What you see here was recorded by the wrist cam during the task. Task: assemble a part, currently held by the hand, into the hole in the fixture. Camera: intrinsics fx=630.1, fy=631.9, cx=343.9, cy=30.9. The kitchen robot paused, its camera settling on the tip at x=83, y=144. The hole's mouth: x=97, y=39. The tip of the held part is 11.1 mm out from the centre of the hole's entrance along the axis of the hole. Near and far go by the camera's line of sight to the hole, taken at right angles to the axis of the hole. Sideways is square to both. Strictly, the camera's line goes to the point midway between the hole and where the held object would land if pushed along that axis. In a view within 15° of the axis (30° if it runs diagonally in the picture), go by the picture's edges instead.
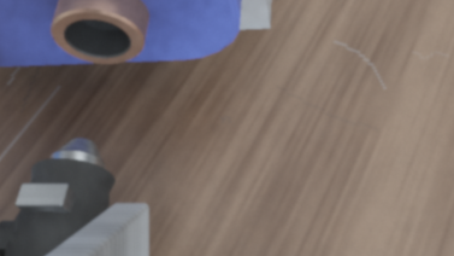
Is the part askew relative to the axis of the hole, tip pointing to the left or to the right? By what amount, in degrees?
Right, 2°

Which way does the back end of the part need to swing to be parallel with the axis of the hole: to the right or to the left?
Right

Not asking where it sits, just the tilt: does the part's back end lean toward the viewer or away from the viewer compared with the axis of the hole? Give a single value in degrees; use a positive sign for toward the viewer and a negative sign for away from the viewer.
-1

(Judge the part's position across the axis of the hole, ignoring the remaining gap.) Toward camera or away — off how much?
14.6 mm away from the camera.

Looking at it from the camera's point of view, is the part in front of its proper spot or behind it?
behind
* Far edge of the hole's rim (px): x=94, y=56
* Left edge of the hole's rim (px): x=65, y=32
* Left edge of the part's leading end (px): x=70, y=141
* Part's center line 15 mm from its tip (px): x=58, y=232
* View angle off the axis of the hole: 54°
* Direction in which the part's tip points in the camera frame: [0.00, -0.79, 0.62]
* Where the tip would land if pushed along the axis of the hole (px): x=96, y=88
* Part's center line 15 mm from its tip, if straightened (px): x=62, y=232
